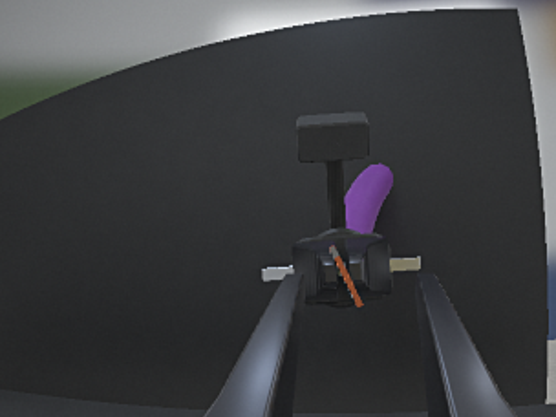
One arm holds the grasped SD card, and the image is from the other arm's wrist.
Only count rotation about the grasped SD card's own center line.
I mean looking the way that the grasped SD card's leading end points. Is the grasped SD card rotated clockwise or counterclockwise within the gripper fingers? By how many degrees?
22° clockwise
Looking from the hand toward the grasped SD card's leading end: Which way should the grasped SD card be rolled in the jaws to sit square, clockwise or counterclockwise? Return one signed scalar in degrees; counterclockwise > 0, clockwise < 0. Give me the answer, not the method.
22
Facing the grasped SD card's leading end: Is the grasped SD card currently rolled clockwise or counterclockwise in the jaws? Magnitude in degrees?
22° counterclockwise
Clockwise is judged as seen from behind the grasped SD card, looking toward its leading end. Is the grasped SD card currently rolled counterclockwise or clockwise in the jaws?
Clockwise
